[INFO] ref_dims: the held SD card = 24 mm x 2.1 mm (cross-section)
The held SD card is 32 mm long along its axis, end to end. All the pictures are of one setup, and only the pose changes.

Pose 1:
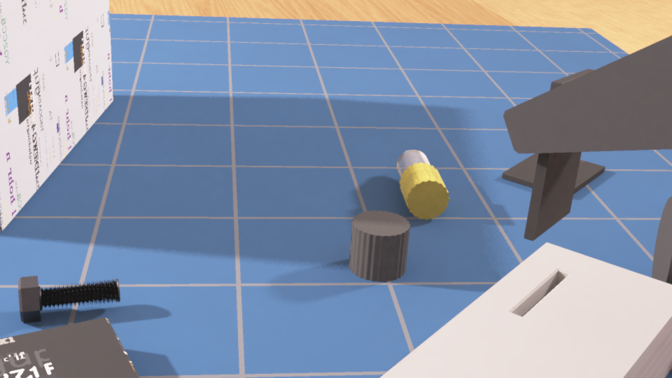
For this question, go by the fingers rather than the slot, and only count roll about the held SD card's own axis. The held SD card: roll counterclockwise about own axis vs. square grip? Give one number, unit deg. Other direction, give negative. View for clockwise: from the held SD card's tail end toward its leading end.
13
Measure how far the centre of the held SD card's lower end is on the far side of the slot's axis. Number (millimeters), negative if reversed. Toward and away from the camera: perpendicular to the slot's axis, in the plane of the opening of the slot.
-2.2
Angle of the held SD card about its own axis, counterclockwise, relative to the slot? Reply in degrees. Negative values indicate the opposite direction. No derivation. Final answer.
5

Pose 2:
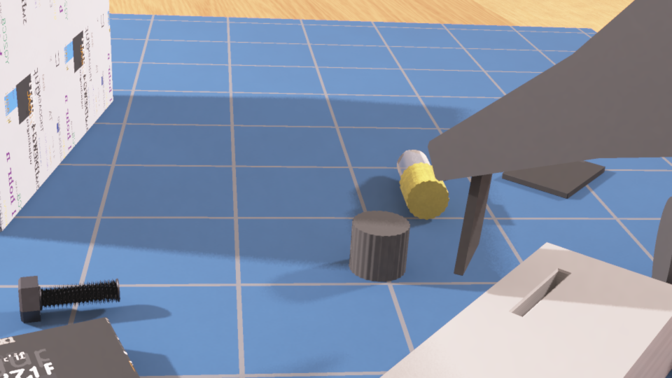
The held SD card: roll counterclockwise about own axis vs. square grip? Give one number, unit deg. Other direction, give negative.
29
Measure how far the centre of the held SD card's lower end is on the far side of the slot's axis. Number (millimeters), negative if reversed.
6.1
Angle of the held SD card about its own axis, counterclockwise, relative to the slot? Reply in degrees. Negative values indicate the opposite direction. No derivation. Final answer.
19

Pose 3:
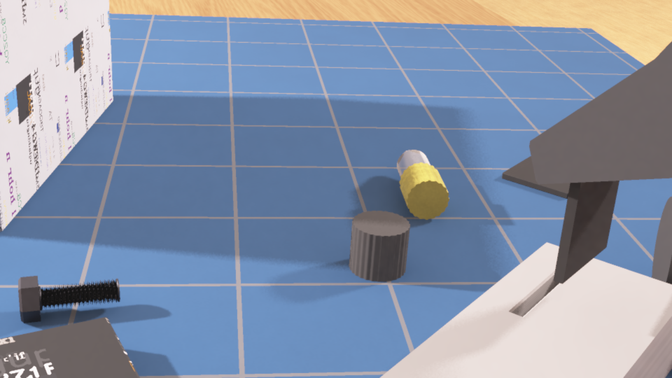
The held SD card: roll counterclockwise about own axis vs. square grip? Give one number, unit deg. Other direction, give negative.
26
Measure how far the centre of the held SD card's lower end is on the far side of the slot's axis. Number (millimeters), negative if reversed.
-1.6
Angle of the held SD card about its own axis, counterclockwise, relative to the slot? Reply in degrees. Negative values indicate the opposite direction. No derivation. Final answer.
0
